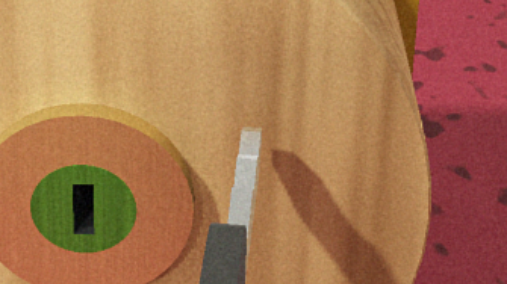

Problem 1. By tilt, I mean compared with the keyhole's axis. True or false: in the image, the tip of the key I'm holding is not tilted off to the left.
True
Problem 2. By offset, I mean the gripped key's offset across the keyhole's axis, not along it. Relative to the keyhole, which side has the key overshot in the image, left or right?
Right
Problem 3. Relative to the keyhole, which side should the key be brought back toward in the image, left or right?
Left
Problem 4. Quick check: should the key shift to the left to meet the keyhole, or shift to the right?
It should shift to the left.
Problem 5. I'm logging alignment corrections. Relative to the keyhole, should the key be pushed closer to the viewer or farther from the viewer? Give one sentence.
It should be pushed farther from the viewer.
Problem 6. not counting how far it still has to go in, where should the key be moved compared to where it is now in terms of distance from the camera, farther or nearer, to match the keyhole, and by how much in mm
farther, 12.7 mm
